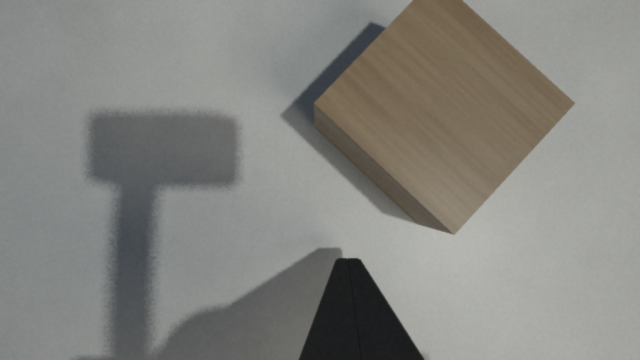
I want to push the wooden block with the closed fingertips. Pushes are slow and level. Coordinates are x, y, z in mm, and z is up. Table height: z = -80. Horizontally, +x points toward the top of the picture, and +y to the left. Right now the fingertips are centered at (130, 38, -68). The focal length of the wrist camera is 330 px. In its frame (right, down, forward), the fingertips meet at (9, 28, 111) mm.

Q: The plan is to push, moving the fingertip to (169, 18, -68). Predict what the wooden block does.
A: It slides along with almost no turn.

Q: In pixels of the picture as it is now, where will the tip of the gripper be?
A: (403, 146)

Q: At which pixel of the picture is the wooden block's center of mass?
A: (425, 117)

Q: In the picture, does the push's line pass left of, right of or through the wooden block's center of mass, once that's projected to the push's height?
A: Through it

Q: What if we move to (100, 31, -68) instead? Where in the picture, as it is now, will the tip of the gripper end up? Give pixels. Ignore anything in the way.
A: (369, 353)

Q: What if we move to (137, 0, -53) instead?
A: (480, 247)

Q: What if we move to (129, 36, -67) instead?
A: (352, 264)
